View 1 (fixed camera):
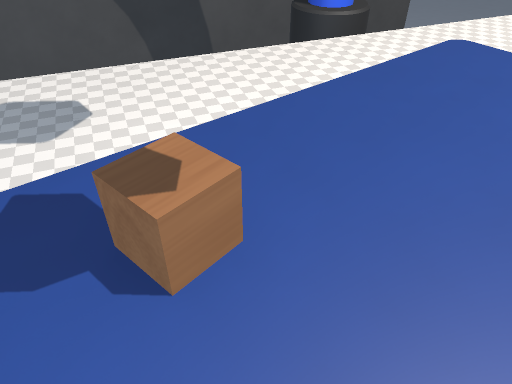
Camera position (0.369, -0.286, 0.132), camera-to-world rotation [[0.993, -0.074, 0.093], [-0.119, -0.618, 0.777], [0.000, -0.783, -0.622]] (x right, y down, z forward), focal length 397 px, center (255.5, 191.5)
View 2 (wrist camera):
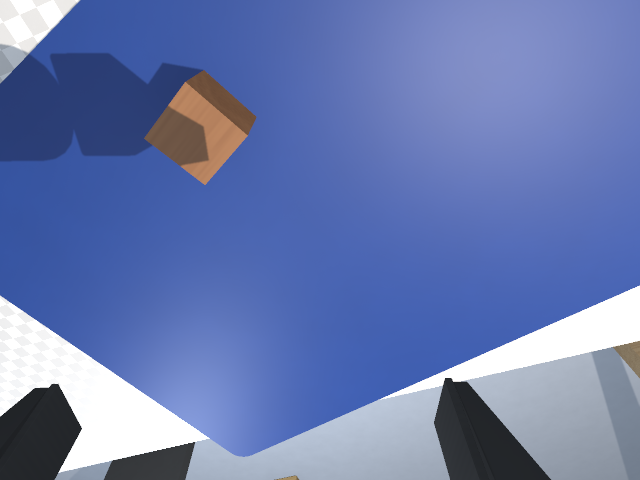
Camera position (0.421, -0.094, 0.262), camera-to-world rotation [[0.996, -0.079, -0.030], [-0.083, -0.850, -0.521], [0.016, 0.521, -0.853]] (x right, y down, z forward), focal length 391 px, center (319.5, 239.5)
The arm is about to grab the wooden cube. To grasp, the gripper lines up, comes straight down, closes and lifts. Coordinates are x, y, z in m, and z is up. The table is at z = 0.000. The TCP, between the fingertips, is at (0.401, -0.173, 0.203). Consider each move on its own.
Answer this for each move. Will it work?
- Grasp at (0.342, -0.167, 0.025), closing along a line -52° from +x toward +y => Yes.
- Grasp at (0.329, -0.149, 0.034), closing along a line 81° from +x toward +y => No.
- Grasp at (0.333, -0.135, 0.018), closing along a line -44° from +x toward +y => No.
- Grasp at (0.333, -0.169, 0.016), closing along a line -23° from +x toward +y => No.
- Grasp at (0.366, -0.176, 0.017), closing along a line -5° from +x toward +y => No.
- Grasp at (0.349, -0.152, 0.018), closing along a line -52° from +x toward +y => Yes.
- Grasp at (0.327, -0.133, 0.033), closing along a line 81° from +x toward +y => No.
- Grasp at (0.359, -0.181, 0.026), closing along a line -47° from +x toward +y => No.
